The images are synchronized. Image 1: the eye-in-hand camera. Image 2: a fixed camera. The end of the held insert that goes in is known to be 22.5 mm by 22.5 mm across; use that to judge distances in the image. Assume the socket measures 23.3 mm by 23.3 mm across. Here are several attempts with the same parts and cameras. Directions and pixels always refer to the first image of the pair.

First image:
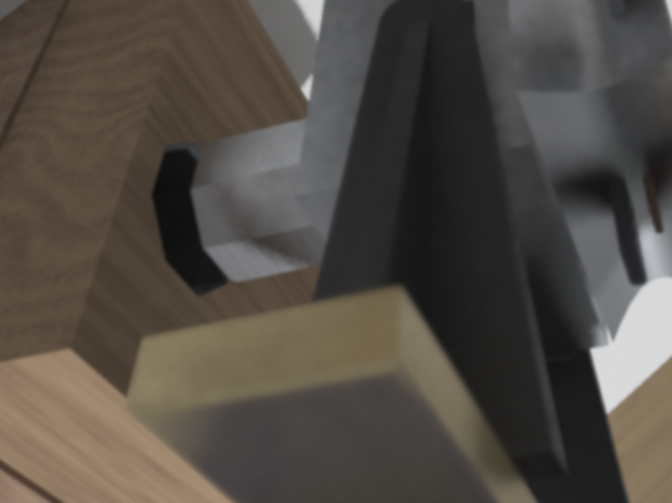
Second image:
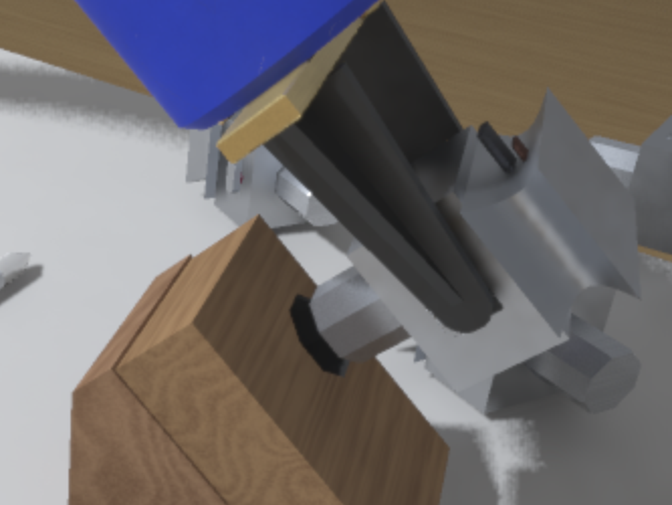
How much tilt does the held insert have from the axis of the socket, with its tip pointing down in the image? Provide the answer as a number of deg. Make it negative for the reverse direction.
0

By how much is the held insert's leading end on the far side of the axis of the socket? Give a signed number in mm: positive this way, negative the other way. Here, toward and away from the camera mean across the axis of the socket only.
0.0
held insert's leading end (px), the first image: [228, 209]
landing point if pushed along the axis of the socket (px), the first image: [197, 216]

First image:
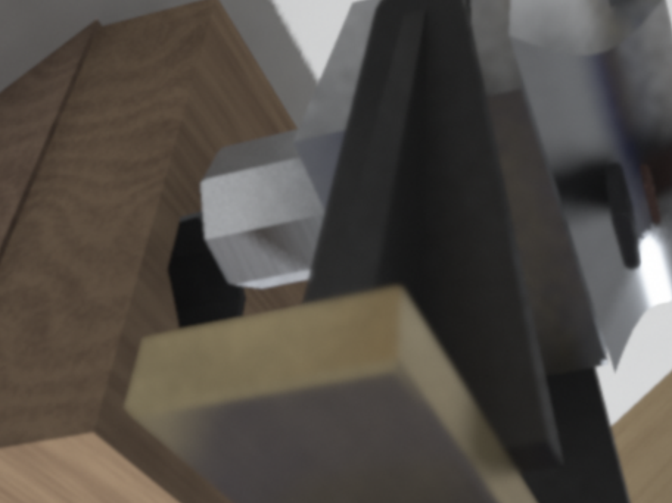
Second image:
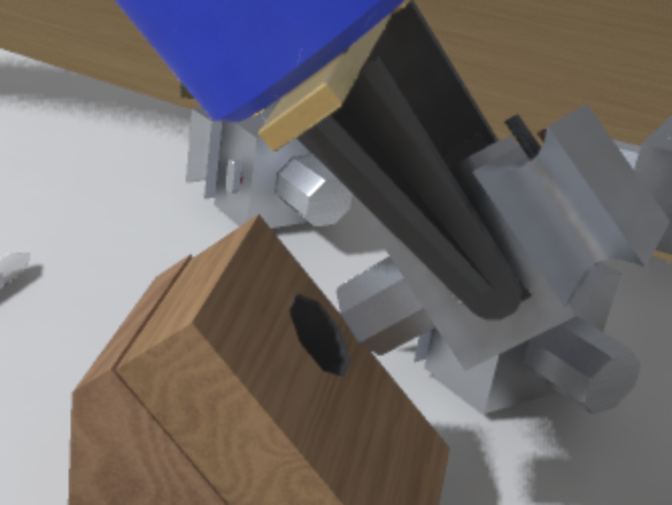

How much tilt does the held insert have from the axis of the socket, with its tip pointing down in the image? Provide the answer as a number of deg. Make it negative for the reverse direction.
0

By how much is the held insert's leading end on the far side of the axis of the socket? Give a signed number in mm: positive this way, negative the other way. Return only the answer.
-3.8
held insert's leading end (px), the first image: [236, 219]
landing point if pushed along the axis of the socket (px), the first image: [189, 229]

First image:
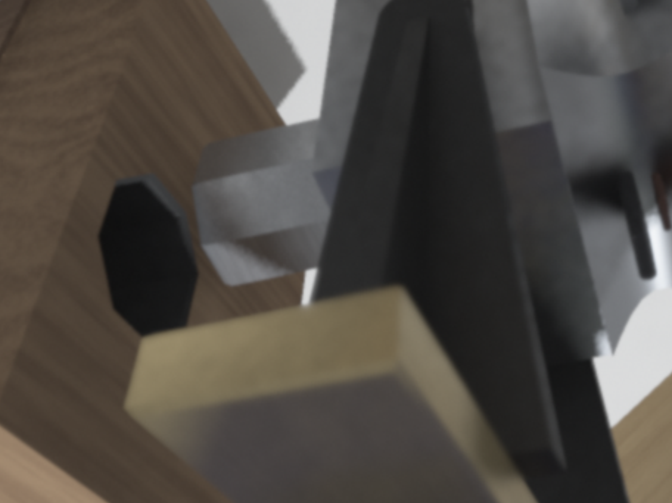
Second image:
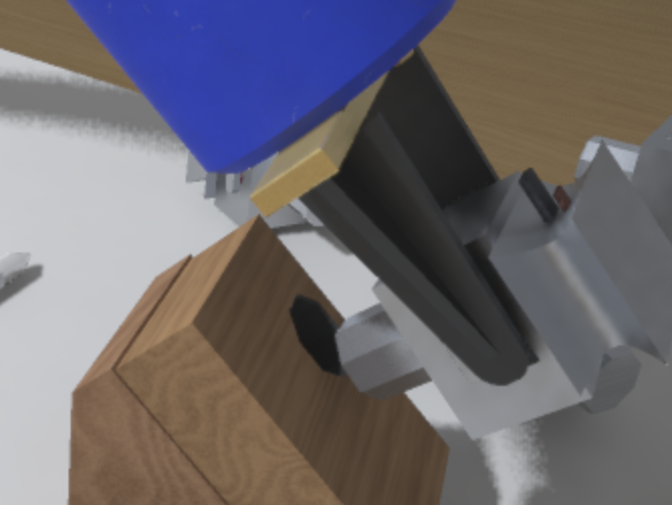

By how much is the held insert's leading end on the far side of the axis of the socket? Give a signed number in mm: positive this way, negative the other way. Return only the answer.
10.8
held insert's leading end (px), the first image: [225, 214]
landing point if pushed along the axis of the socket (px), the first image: [183, 223]

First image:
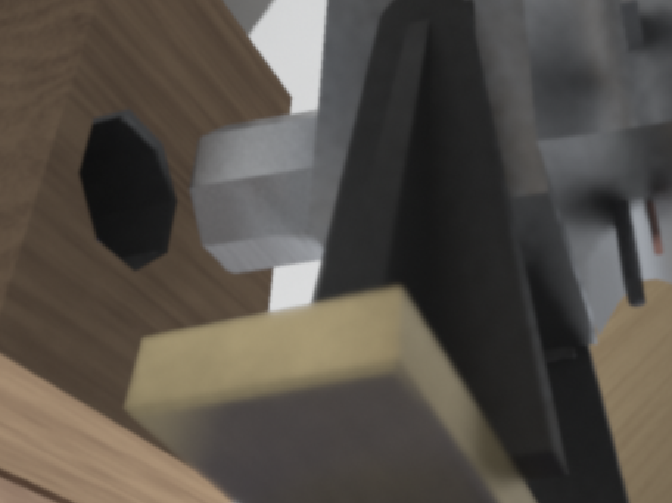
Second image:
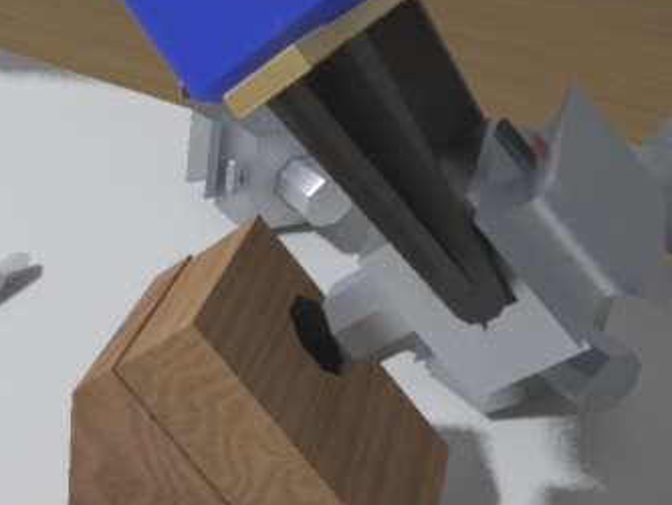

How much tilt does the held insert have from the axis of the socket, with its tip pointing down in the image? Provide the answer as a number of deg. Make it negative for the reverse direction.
-3

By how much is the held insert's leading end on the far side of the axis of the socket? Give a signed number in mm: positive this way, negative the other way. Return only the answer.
5.3
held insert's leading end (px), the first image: [223, 198]
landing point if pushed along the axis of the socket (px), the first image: [155, 213]
